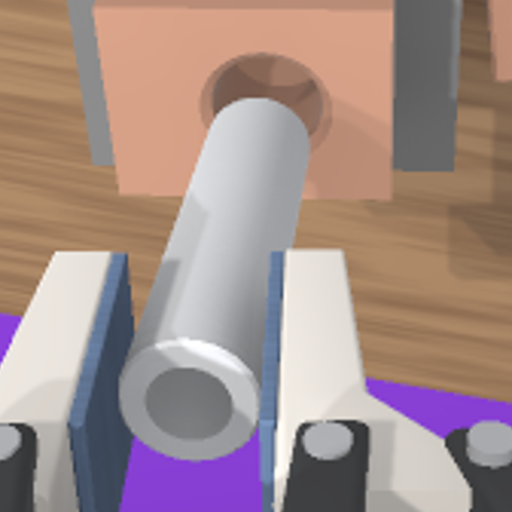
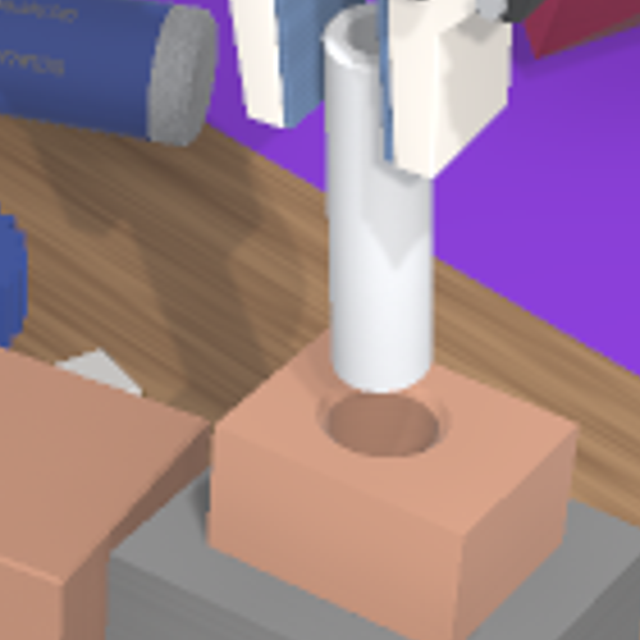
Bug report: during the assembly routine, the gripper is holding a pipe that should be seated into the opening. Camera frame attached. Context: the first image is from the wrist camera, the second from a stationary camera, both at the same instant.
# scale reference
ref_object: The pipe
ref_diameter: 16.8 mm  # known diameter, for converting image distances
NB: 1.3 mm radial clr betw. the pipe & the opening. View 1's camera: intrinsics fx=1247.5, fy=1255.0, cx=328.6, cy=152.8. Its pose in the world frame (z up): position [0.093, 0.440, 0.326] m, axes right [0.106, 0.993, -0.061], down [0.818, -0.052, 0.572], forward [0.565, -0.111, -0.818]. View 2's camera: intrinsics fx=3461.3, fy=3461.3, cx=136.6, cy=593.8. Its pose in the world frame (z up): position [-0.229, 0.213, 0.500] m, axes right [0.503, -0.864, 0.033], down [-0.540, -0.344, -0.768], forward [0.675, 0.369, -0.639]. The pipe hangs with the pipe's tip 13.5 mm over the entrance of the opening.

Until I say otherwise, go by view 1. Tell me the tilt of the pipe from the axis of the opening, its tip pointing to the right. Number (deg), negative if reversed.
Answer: 2
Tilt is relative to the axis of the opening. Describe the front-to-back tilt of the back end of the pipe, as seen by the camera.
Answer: Leaning toward the camera
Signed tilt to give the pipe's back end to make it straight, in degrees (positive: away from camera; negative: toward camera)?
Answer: +9°
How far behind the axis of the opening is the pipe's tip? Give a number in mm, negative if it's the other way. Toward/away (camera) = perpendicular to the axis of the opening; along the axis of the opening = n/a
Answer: -2.1
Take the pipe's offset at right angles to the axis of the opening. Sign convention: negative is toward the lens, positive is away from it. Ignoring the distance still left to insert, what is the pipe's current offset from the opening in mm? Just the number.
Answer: -2.1
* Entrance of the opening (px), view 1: [266, 110]
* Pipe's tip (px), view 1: [258, 145]
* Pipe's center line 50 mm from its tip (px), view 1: [213, 314]
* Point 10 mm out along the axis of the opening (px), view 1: [259, 143]
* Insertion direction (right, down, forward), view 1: [0.06, -0.57, 0.82]
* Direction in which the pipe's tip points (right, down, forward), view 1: [0.06, -0.43, 0.90]
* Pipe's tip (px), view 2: [381, 357]
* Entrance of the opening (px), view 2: [383, 416]
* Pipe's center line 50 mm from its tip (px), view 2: [378, 127]
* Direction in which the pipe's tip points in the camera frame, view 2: [0.06, 0.67, 0.74]
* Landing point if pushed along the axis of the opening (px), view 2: [375, 421]
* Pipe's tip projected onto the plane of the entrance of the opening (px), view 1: [267, 100]
